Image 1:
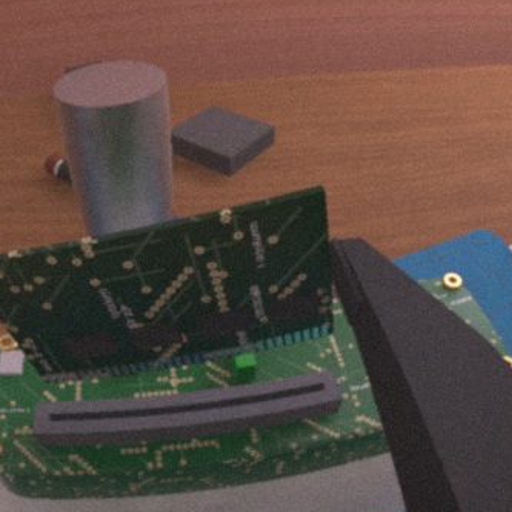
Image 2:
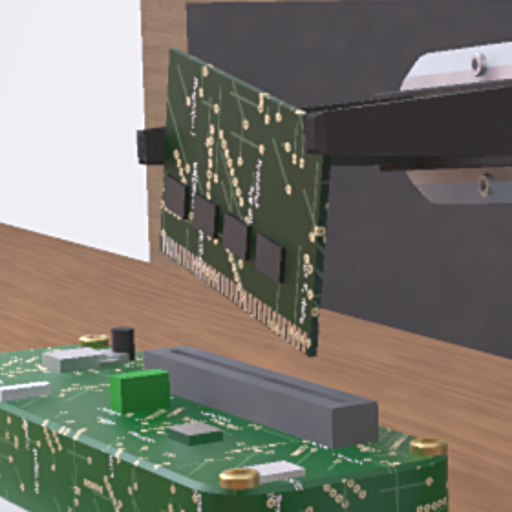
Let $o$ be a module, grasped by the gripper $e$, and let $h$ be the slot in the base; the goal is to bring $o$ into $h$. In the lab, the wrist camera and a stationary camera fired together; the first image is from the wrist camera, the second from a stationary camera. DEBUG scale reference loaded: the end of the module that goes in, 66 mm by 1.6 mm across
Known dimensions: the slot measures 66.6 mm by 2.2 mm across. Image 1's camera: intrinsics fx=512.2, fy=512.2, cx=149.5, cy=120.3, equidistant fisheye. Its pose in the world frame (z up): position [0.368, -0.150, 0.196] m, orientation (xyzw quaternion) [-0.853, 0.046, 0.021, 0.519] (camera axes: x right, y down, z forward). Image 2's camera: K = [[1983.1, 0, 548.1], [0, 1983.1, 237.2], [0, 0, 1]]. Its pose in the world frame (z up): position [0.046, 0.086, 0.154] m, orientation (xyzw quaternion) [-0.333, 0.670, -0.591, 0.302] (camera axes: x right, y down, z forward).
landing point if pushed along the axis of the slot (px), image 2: (235, 376)
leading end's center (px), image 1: (185, 363)
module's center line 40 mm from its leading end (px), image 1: (132, 233)
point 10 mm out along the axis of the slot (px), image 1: (186, 386)
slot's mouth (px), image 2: (252, 374)
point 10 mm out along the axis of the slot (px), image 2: (250, 321)
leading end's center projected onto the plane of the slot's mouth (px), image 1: (187, 396)
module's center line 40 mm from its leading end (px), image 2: (245, 87)
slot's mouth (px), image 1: (188, 408)
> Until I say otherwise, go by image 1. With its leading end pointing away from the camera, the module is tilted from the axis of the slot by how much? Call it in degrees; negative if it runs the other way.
0.6
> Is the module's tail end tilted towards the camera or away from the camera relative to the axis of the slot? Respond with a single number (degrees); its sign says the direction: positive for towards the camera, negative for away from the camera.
0.6
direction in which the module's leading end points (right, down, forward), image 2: [-0.10, 0.96, 0.26]
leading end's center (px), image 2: (232, 300)
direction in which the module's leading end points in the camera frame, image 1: [0.26, 0.85, 0.46]
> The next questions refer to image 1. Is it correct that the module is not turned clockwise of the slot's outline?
No
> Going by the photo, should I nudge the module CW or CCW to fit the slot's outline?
Nudge it 3.2° CCW.
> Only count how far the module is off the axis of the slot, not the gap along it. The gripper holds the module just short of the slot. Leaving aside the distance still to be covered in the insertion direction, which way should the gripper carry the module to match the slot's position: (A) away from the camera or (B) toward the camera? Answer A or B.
B
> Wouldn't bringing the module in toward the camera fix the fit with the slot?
Yes
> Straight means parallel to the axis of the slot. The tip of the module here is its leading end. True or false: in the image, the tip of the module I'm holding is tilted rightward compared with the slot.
True
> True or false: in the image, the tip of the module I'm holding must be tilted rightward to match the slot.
False
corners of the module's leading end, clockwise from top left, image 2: (161, 252), (169, 251), (313, 354), (305, 355)
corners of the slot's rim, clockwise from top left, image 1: (51, 413), (320, 383), (323, 390), (50, 421)
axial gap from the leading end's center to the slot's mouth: 14.3 mm
